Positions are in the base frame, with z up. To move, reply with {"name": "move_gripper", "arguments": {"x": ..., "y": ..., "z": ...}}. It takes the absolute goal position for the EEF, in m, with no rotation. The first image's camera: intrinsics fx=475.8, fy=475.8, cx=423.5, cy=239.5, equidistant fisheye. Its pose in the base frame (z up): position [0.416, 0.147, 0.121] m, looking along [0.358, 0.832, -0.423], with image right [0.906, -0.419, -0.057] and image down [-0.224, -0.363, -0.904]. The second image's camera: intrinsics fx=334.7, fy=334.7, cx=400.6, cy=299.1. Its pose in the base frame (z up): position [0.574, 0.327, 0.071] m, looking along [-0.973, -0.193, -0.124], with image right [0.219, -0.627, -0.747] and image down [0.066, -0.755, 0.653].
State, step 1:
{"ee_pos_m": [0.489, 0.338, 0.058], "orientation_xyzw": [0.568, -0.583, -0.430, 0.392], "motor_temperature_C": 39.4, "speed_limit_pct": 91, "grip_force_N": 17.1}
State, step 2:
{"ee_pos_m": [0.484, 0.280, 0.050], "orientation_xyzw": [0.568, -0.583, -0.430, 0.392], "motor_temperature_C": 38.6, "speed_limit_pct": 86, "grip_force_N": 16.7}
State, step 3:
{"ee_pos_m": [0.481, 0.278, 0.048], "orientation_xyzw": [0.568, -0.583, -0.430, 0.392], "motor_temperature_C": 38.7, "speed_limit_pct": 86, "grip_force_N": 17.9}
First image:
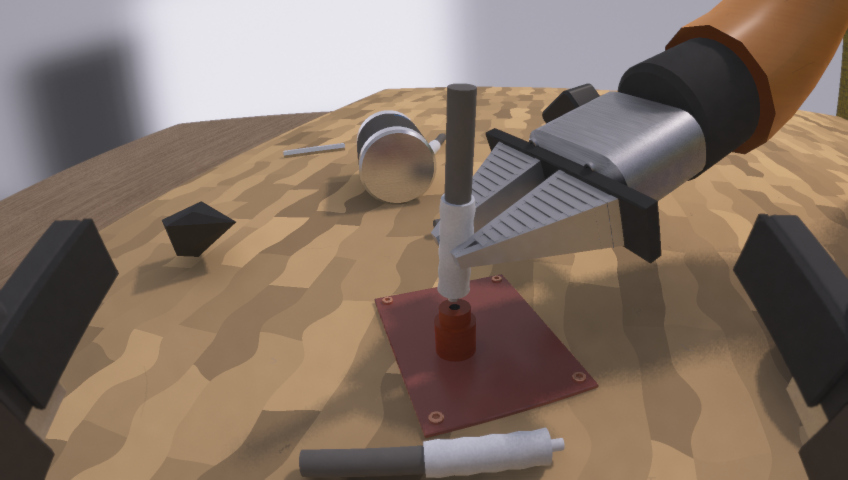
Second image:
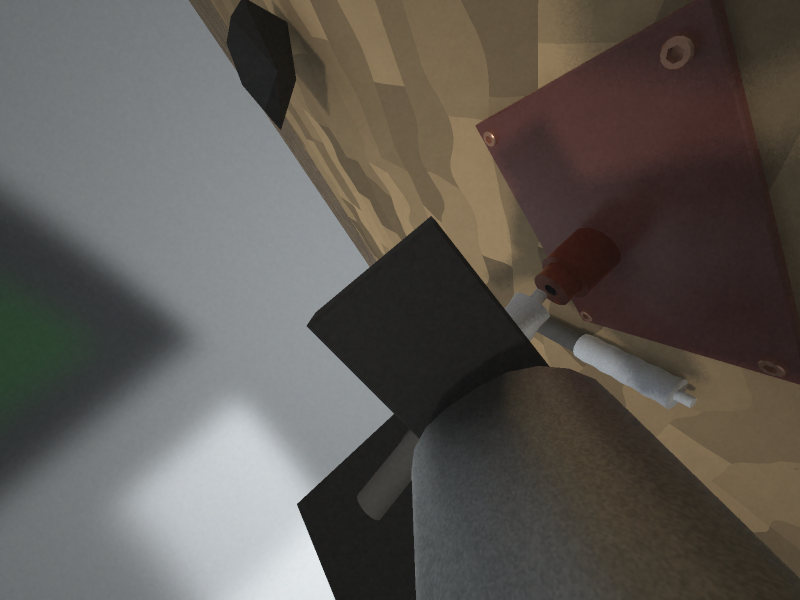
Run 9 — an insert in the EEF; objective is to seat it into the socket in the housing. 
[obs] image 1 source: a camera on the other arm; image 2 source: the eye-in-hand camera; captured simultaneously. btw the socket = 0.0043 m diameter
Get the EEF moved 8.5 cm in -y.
{"name": "move_gripper", "arguments": {"x": 0.481, "y": 0.193, "z": 0.048}}
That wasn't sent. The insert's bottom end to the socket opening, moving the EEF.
{"name": "move_gripper", "arguments": {"x": 0.481, "y": 0.277, "z": 0.045}}
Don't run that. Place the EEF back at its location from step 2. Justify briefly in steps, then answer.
Now at [0.481, 0.278, 0.048]
Move by [0.003, 0.002, 0.002]
x: 0.481 + 0.003 = 0.484
y: 0.278 + 0.002 = 0.280
z: 0.048 + 0.002 = 0.050
=> {"name": "move_gripper", "arguments": {"x": 0.484, "y": 0.280, "z": 0.050}}
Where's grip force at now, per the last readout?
17.9 N
